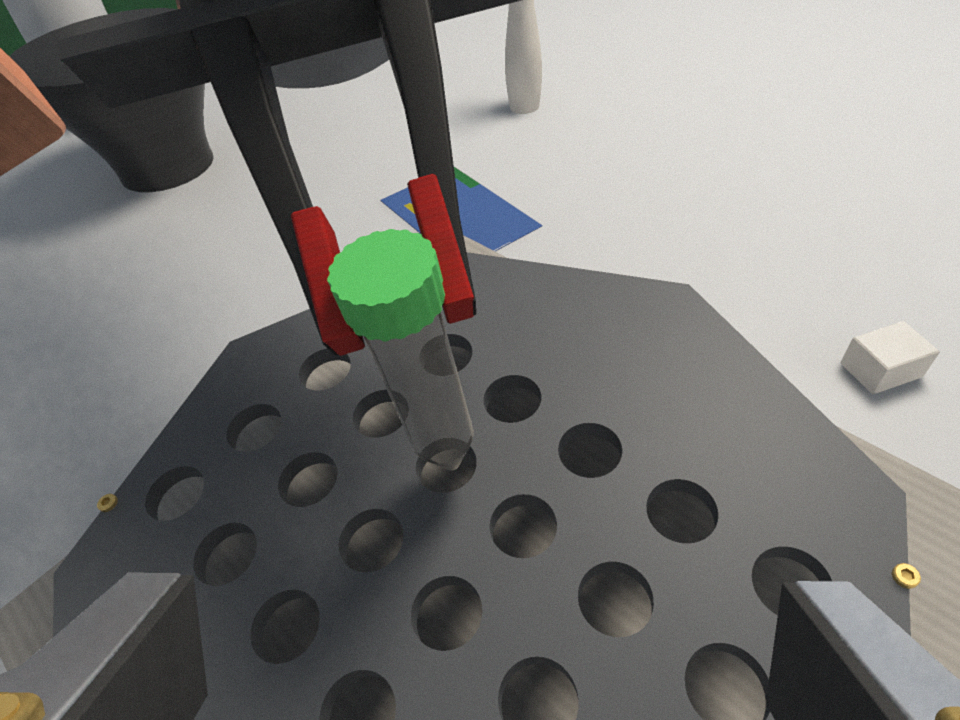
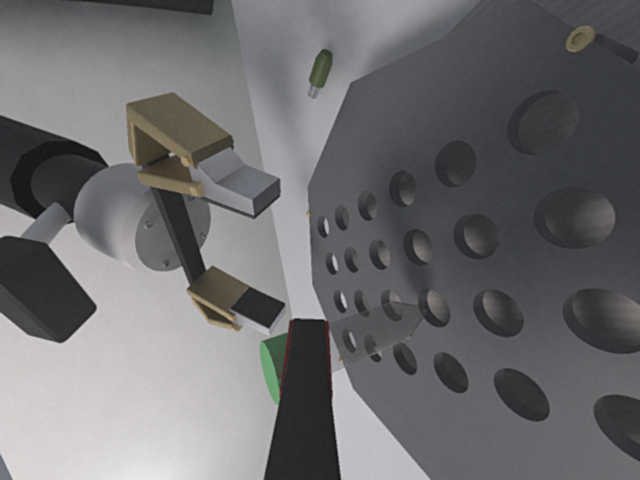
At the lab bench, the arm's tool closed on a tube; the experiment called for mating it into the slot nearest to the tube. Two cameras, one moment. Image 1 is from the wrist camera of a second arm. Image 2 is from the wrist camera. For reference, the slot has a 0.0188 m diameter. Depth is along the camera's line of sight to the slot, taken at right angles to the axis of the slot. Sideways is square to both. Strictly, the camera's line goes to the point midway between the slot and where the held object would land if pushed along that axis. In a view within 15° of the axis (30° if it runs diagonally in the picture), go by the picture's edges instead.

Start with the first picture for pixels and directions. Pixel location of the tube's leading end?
[452, 463]
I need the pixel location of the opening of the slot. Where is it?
[446, 464]
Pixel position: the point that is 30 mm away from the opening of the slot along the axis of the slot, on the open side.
[425, 408]
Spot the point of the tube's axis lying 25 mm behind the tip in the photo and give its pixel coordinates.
[435, 417]
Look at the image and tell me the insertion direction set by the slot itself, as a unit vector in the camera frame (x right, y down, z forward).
[0.14, 0.62, 0.77]
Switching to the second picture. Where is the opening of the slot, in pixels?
[433, 308]
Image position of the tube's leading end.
[422, 310]
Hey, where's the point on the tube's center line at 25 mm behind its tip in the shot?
[383, 325]
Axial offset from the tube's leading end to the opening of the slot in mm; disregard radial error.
3.8 mm
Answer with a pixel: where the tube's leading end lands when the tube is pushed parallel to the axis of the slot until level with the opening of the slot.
[427, 308]
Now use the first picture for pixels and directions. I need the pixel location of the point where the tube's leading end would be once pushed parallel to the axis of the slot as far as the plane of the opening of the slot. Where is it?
[454, 470]
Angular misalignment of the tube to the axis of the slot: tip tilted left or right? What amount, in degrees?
0°
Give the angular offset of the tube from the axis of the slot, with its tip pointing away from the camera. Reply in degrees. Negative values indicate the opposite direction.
0
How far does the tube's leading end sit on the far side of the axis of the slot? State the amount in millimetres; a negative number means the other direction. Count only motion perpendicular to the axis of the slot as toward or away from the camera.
-2.8
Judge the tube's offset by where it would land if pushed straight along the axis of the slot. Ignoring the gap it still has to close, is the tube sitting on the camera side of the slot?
Yes
